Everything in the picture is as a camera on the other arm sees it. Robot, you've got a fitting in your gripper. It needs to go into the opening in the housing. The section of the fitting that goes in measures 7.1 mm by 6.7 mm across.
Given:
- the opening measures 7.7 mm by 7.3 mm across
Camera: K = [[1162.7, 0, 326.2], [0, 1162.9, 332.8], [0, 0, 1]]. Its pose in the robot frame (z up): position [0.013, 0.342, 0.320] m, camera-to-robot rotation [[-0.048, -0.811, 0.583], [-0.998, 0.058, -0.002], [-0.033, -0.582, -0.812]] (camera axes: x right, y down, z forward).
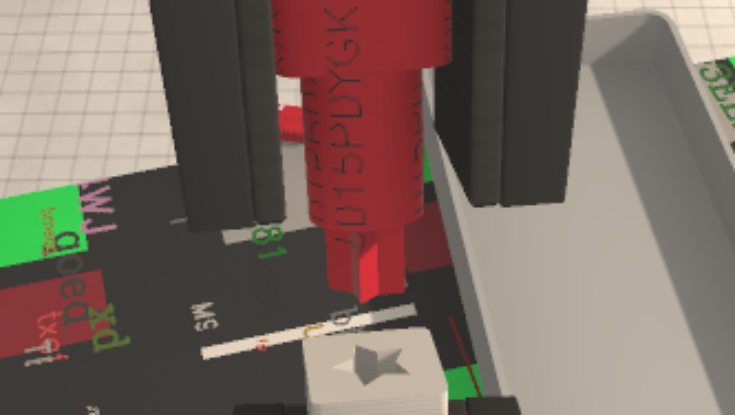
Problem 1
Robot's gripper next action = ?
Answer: It's lined up and straight, so push it straight in.
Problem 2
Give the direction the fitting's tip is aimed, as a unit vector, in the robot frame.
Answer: [-0.42, 0.00, -0.91]
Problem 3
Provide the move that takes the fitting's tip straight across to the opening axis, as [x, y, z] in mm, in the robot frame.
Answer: [0.1, -0.1, 0.0]
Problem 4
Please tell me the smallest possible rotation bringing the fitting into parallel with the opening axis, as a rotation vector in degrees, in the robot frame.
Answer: [0, 0, 0]
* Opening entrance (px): (372, 363)
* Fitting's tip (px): (369, 285)
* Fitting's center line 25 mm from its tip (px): (358, 12)
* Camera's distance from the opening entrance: 11.1 cm
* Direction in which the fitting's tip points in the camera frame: [0.05, 0.87, 0.50]
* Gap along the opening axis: 8 mm
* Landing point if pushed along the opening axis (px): (371, 364)
